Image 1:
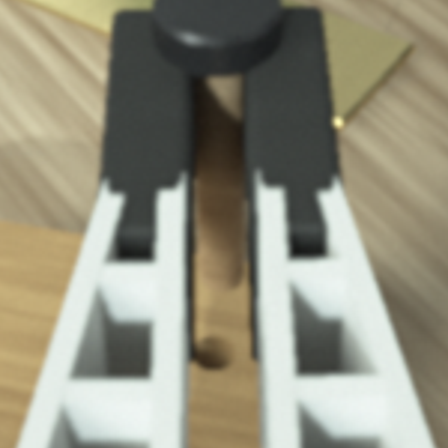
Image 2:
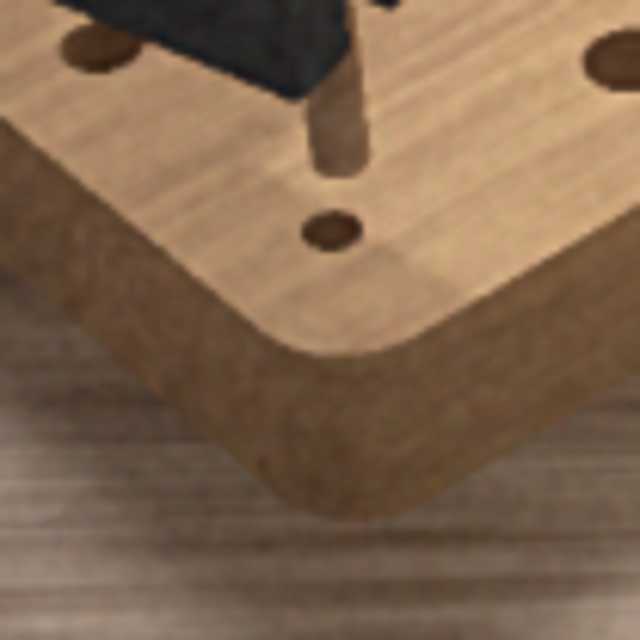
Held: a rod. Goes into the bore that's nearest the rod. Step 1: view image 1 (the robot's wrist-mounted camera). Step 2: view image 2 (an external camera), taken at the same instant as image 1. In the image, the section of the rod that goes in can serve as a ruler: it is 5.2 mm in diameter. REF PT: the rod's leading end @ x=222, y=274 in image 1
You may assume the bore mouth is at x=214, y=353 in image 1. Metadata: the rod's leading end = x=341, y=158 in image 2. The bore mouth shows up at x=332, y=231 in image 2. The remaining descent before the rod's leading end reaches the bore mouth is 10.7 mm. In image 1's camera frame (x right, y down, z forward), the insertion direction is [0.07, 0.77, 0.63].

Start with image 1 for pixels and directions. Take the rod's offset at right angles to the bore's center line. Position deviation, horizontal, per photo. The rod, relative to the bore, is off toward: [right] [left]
Right

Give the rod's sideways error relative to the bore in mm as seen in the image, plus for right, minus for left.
+2 mm

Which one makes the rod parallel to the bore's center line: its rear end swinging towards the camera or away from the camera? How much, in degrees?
0°

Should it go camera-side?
Yes.

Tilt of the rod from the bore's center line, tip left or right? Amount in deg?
2° left
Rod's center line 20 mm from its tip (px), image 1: x=219, y=144
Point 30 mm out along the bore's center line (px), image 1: x=199, y=168
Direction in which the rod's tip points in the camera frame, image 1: [0.03, 0.77, 0.64]
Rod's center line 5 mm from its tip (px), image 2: x=336, y=115
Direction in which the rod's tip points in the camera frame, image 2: [-0.01, 0.78, 0.63]
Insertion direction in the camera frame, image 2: [-0.03, 0.80, 0.60]
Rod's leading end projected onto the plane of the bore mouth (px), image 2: x=348, y=251
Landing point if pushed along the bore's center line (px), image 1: x=226, y=334

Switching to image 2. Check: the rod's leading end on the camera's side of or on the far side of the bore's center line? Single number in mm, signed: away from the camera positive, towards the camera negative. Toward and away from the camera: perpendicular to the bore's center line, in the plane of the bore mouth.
-3

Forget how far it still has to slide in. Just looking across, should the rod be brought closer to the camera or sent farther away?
farther away

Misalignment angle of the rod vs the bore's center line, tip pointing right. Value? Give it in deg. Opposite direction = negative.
+1

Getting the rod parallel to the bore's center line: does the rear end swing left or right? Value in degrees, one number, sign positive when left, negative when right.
-1
